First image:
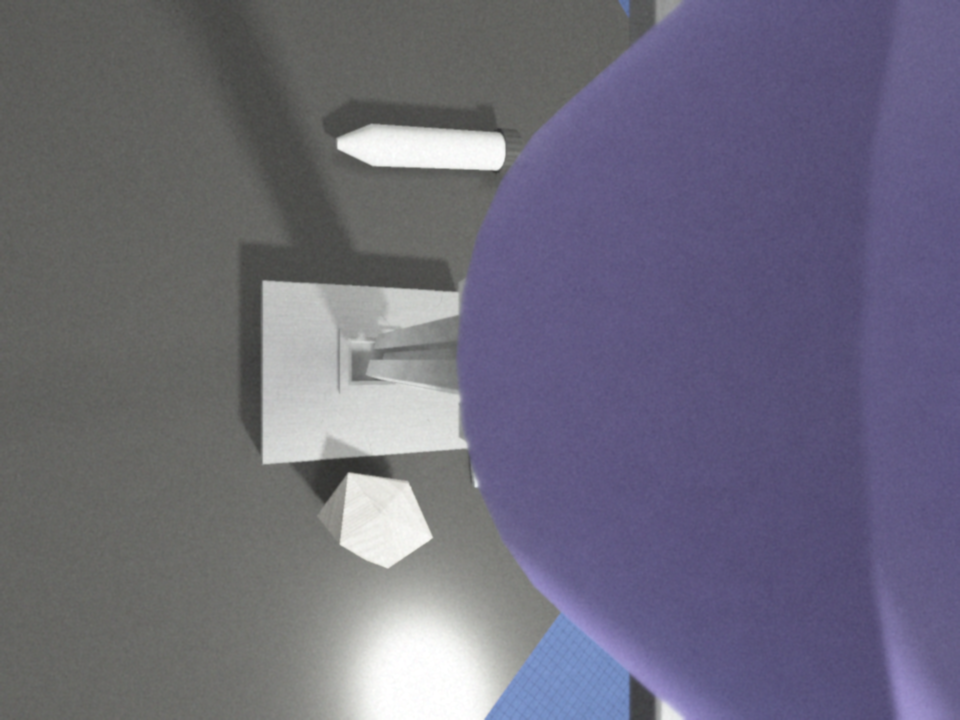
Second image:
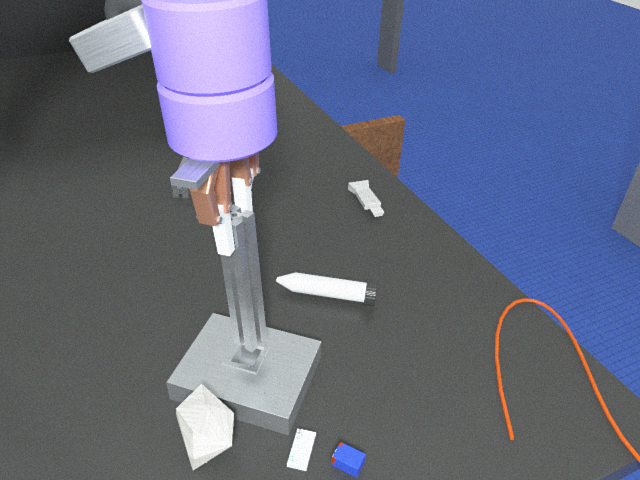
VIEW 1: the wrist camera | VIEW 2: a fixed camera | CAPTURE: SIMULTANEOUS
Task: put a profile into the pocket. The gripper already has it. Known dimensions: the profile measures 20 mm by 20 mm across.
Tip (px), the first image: (391, 360)
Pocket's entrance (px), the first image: (372, 361)
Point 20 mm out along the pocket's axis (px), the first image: (381, 360)
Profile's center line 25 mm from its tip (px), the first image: (404, 360)
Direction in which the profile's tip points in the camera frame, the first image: [-0.38, 0.00, 0.93]
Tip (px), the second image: (250, 340)
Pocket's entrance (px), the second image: (246, 353)
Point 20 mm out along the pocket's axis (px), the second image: (245, 338)
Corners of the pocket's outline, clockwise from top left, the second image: (240, 342), (261, 348), (252, 365), (230, 359)
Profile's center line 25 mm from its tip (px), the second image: (248, 319)
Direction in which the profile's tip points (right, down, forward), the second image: [0.01, 0.79, 0.61]
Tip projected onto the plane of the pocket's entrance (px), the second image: (251, 355)
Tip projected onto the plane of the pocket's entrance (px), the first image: (382, 361)
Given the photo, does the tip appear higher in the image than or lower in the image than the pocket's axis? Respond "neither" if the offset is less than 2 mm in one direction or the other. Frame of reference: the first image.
neither
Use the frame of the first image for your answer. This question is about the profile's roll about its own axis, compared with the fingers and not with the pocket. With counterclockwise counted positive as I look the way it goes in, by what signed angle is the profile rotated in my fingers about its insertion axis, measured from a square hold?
-17°
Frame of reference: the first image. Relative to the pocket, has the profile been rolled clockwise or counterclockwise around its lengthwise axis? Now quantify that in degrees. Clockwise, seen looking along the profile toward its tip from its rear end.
17 degrees clockwise
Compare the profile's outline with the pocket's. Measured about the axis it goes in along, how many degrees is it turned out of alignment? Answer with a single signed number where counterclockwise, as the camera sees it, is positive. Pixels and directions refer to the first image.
-17 degrees
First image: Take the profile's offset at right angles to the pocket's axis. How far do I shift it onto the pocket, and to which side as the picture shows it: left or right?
5.0 mm to the left
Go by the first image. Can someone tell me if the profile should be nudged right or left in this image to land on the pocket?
It should be nudged left.
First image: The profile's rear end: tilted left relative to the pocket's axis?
Yes
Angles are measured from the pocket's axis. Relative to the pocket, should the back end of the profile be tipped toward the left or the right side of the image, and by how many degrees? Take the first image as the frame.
Toward the right side, 2 degrees
